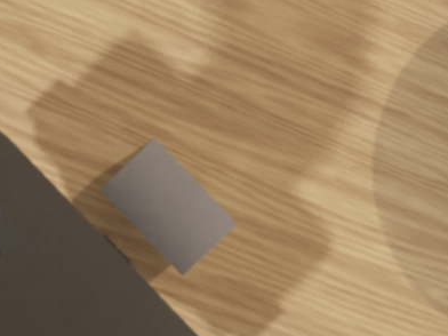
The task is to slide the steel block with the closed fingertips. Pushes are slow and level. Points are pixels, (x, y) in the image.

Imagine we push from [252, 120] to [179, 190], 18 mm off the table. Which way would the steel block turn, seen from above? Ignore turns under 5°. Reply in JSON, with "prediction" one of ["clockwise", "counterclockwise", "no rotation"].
{"prediction": "no rotation"}
